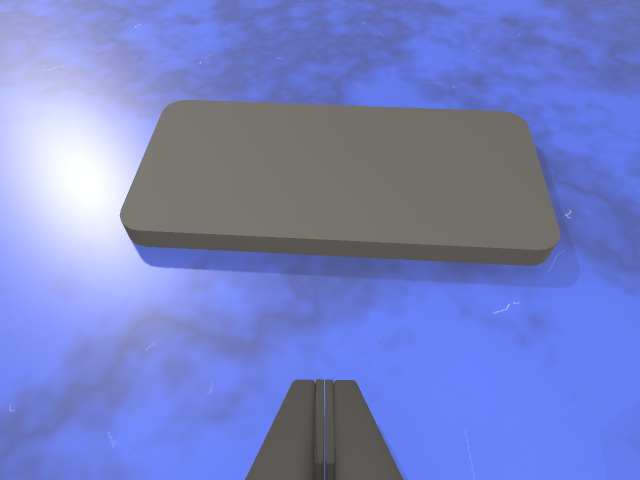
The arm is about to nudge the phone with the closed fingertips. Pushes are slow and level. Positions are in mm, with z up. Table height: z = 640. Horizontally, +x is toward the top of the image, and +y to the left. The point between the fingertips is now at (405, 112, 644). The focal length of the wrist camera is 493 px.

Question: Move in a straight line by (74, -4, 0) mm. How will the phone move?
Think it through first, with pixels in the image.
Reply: The push goes from (324, 395) to (333, 185).
In the image, it goes mostly up.
The center of mass is at (338, 173).
The push's line passes through the center of mass.
Pushing up, through the center of mass, slides it with almost no turn.
Answer: It slides along with almost no turn.
